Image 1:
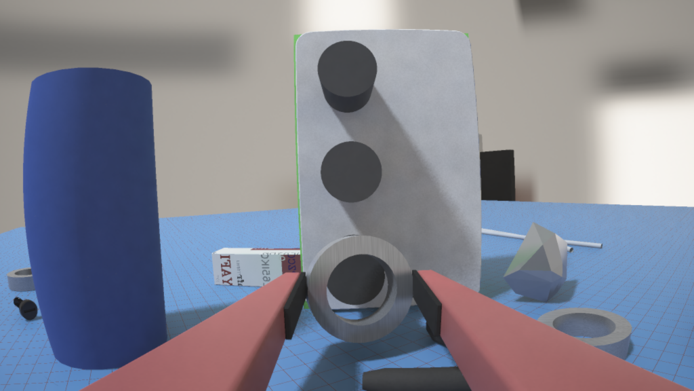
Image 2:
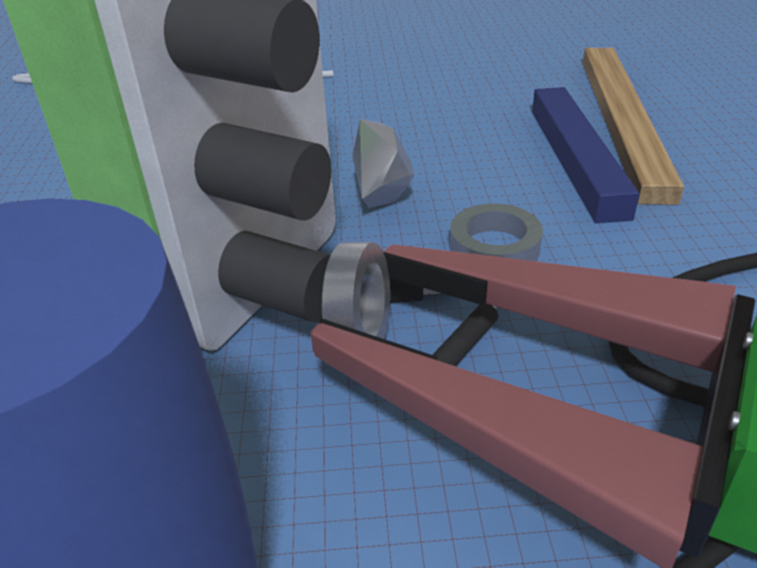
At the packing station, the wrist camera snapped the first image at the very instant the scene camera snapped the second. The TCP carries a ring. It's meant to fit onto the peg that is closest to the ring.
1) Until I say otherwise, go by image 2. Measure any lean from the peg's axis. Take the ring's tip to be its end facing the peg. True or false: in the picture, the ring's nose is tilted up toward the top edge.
False

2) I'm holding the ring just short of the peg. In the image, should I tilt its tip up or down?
Up

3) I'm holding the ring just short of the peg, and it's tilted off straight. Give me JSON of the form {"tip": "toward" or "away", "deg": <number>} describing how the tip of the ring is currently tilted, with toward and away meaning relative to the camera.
{"tip": "toward", "deg": 3}

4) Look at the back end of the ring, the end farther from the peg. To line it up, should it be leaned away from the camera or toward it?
Toward it

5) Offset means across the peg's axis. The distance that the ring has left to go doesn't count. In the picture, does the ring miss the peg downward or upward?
It misses downward in the picture.

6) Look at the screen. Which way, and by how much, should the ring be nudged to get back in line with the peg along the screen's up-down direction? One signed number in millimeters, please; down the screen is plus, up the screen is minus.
-1 mm

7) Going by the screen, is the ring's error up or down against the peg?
The error is down on the screen.

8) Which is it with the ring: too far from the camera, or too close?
Too far from the camera, 1 mm.
